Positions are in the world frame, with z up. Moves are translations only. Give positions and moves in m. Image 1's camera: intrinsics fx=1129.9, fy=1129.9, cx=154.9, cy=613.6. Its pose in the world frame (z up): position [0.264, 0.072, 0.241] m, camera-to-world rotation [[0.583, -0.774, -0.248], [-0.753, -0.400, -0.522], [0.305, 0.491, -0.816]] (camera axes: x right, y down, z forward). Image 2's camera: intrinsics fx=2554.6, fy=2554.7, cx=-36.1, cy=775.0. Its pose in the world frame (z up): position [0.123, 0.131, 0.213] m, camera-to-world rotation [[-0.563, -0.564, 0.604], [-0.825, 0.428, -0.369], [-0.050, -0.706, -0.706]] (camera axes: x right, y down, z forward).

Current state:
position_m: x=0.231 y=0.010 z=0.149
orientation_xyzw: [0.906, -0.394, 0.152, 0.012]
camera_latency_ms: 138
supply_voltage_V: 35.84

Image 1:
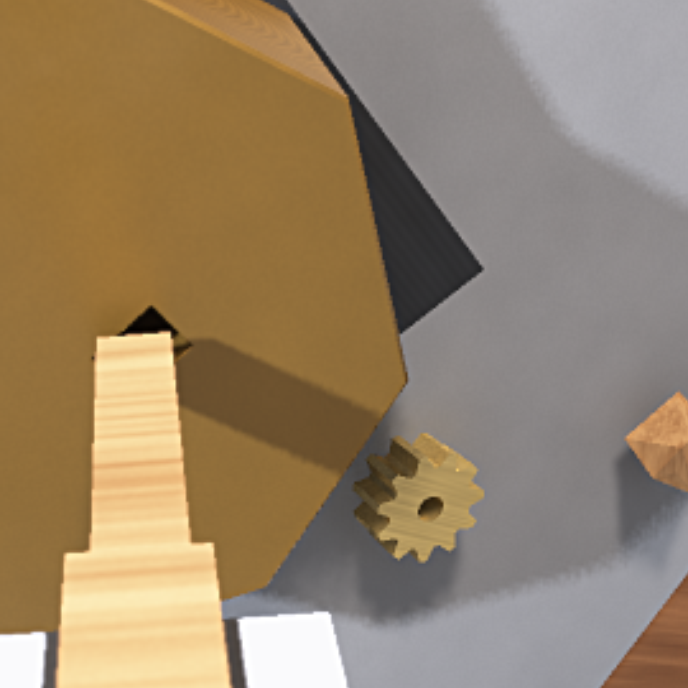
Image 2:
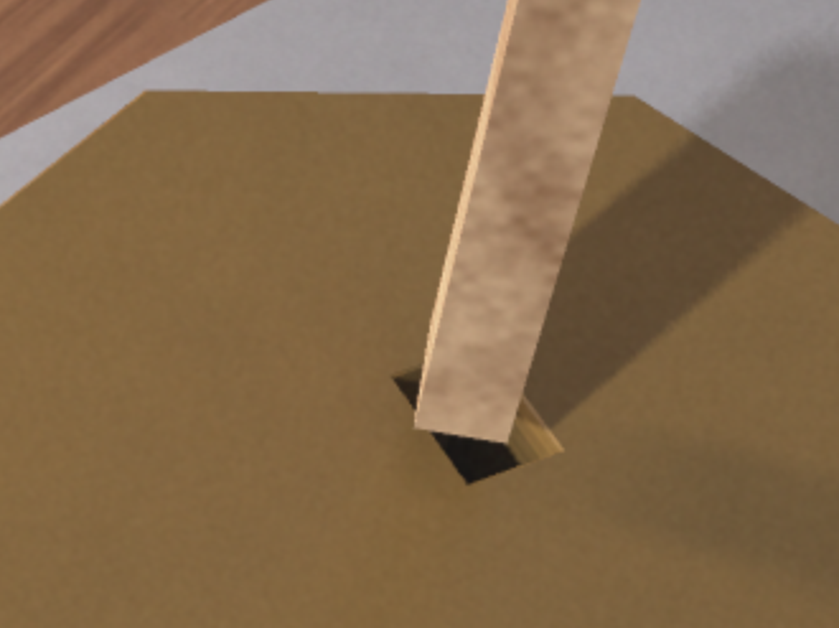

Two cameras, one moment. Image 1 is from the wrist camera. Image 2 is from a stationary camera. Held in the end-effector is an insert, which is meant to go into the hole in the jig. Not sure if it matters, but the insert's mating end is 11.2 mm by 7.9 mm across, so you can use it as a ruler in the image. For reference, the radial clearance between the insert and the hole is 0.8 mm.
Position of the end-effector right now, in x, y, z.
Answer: x=0.231 y=0.010 z=0.149
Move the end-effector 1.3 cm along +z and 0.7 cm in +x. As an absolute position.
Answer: x=0.238 y=0.010 z=0.162
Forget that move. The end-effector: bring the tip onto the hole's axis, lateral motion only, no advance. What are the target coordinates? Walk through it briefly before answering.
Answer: Now at x=0.231 y=0.010 z=0.149
Move by x=0.000 y=-0.002 z=0.000
x: 0.231 + 0.000 = 0.231
y: 0.010 - 0.002 = 0.008
z: 0.149 + 0.000 = 0.149
Answer: x=0.231 y=0.008 z=0.149
